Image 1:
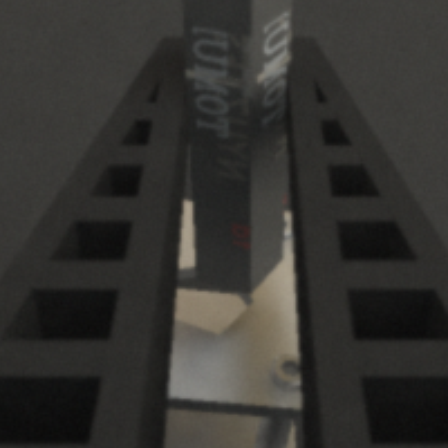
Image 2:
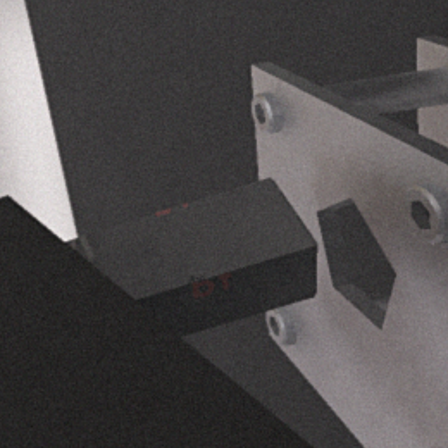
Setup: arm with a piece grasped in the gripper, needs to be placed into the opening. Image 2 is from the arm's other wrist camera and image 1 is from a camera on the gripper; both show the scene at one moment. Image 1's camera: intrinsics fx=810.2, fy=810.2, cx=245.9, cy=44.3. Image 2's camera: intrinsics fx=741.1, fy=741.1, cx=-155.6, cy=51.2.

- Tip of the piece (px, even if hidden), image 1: (235,261)
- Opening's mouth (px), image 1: (205,295)
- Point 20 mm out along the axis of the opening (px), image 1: (221,200)
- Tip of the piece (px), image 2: (286,232)
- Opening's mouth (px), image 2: (353,259)
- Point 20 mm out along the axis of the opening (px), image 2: (182,282)
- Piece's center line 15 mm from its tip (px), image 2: (165,269)
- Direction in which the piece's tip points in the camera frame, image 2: [0.94, -0.32, -0.07]
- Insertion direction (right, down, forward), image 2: [0.98, -0.17, -0.09]
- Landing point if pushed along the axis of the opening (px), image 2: (346,223)
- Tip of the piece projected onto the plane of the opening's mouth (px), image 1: (229,292)
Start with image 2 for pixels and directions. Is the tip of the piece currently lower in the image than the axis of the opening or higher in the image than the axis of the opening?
Higher
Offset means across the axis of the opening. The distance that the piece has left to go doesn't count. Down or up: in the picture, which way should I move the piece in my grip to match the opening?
down
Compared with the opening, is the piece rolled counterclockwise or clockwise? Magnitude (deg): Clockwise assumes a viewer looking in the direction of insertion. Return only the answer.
Clockwise, 1°
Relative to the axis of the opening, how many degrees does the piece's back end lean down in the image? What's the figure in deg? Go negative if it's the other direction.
9
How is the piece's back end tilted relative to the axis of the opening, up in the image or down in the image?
Down
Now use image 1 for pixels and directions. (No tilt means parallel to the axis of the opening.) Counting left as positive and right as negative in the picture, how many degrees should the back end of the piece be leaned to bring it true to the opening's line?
-8°
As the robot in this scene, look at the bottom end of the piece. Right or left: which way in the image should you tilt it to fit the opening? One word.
left
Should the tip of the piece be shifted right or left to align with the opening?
Left
